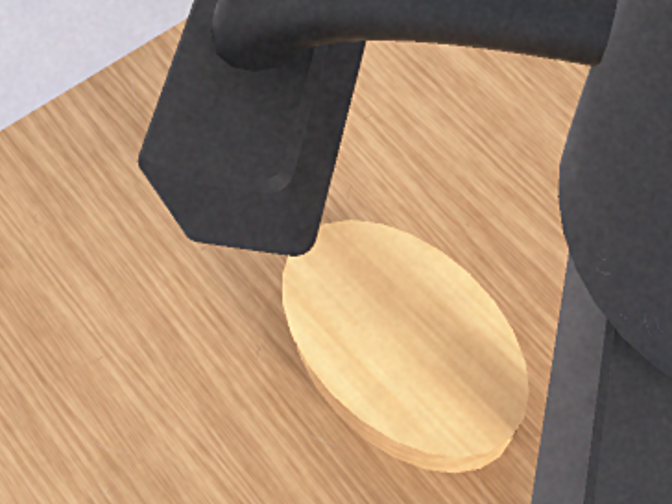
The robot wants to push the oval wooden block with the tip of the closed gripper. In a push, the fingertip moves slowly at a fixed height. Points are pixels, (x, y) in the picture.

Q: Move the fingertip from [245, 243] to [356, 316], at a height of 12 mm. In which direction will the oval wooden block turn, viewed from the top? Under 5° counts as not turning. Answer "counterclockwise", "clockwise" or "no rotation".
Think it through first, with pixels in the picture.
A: In the picture, it goes mostly right.
The center of mass is at [402, 345].
The push's line passes through the center of mass.
Pushing right, through the center of mass, slides it with almost no turn.
Answer: no rotation
